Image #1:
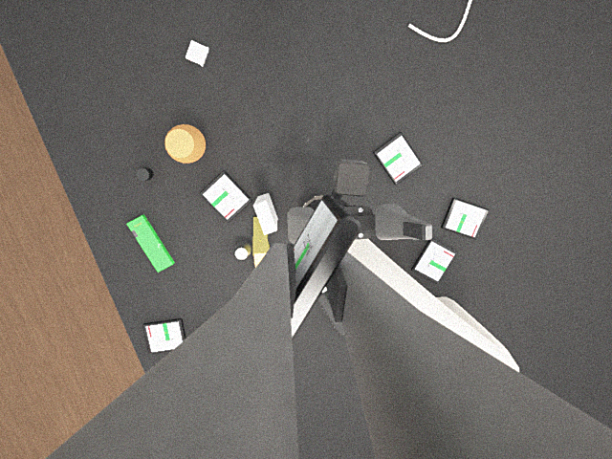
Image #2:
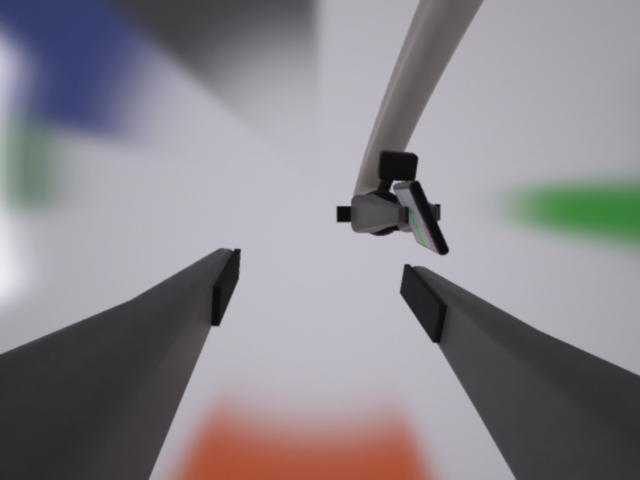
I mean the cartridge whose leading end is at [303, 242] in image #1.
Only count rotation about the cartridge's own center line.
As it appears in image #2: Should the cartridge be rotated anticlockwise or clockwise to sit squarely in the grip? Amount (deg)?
24° clockwise

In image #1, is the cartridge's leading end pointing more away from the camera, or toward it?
away
